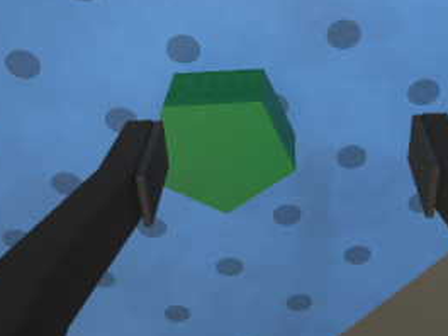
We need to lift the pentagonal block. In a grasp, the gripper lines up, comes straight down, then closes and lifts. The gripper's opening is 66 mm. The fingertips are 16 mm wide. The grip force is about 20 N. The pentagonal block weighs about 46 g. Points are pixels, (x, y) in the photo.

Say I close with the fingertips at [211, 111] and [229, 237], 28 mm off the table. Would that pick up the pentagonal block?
No
